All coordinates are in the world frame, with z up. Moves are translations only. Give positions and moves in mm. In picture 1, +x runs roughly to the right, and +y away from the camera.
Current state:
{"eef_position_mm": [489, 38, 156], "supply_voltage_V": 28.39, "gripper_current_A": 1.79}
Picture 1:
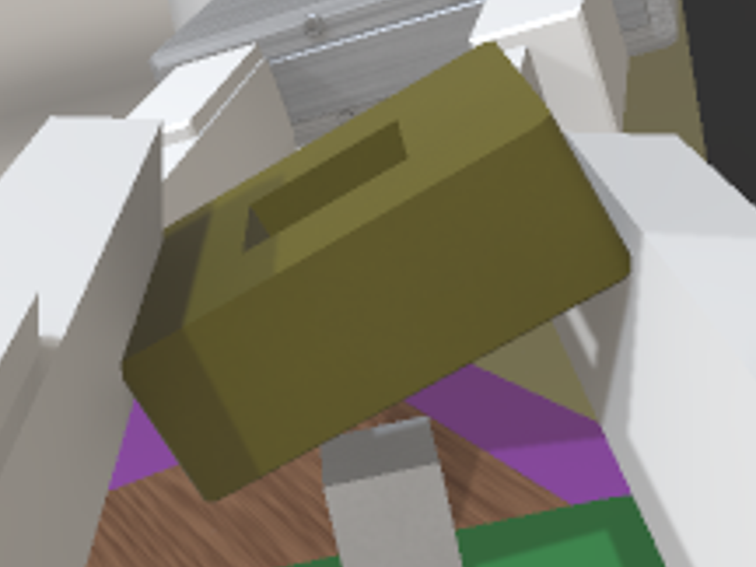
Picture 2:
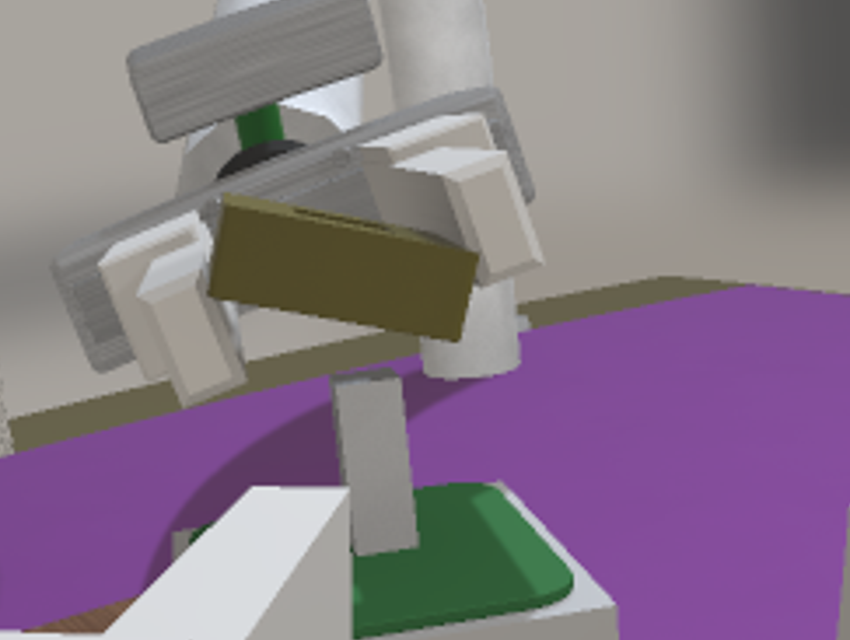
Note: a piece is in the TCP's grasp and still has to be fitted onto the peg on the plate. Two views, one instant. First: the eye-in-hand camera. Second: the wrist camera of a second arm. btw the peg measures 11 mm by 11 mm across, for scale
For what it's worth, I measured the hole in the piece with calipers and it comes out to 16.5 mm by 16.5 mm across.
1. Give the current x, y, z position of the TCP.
[489, 38, 156]

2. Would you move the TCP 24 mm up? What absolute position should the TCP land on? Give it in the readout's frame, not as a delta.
[489, 38, 180]

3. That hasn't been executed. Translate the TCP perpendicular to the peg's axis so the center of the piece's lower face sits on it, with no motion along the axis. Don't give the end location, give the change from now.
[-5, 0, 0]
